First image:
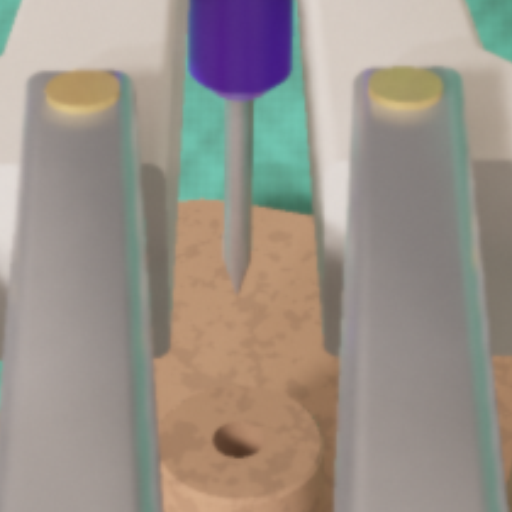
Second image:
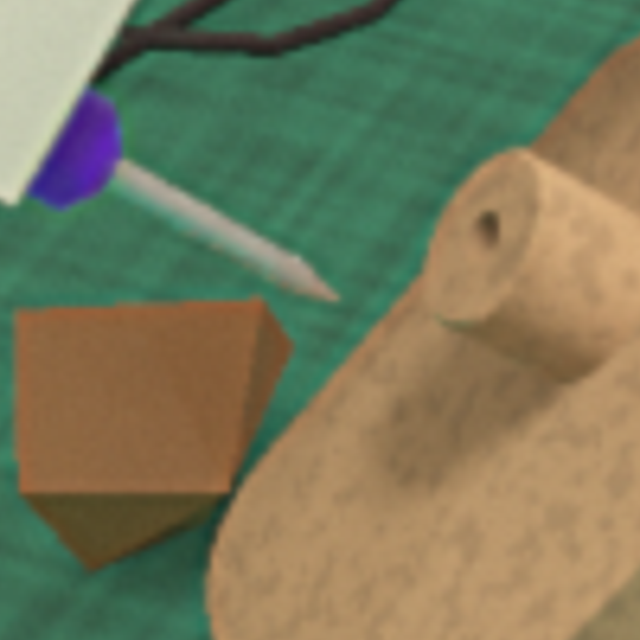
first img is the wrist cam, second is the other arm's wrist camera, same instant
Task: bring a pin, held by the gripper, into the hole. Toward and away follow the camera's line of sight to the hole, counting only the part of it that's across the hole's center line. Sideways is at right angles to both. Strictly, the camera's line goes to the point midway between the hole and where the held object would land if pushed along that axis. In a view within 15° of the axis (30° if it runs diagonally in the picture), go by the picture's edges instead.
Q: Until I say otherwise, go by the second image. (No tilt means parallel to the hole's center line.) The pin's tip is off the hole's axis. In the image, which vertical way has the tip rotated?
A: Down

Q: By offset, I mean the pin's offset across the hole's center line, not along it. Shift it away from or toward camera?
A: Toward

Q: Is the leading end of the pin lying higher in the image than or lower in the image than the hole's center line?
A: lower

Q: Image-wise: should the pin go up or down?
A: Up
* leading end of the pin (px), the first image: x=237, y=292
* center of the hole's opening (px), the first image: x=238, y=439
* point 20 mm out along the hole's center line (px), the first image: x=236, y=264
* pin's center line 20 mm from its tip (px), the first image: x=239, y=121
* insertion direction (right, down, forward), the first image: [0.01, 0.93, 0.37]
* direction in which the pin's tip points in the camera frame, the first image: [-0.01, 0.91, 0.40]
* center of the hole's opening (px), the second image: x=481, y=237
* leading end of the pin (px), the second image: x=335, y=298
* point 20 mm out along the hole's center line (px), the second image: x=294, y=135
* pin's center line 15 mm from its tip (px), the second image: x=192, y=217
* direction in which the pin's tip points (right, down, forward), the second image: [0.72, 0.33, 0.61]
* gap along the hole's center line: 9.1 mm
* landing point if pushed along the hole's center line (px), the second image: x=419, y=341
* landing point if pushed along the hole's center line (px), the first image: x=238, y=367

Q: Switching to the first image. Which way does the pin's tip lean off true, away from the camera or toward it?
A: Away

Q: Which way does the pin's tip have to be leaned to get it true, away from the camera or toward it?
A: Toward

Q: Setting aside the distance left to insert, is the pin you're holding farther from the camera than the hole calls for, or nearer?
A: Farther

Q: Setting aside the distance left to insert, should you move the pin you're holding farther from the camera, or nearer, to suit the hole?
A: Nearer
